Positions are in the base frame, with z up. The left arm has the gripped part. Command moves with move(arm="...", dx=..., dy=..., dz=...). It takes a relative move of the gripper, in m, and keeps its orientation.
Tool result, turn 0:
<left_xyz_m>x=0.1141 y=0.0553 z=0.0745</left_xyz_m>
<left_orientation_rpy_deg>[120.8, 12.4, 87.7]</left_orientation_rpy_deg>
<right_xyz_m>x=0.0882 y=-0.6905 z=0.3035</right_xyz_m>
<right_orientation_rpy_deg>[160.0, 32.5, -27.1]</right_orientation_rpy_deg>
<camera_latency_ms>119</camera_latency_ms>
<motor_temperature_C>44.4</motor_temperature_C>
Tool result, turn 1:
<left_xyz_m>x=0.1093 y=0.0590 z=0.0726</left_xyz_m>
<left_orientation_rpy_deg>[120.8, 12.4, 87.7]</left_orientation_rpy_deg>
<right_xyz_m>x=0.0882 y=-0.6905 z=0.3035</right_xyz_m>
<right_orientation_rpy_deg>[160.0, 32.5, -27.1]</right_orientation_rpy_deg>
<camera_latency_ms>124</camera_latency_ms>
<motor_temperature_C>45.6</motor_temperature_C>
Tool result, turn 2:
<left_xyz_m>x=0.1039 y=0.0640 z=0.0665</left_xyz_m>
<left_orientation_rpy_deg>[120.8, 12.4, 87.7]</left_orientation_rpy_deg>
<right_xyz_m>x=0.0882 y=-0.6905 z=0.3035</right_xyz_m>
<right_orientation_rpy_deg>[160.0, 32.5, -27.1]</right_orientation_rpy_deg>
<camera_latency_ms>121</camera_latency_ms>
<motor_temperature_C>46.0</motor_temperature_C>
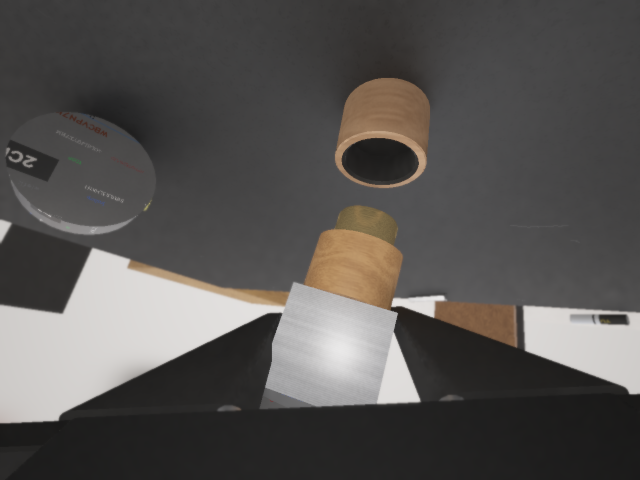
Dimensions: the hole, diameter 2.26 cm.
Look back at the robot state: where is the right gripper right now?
x=0.0882 y=-0.6905 z=0.3035
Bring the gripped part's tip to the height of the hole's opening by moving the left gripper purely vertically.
move(arm="left", dx=0.0000, dy=0.0000, dz=-0.0114)
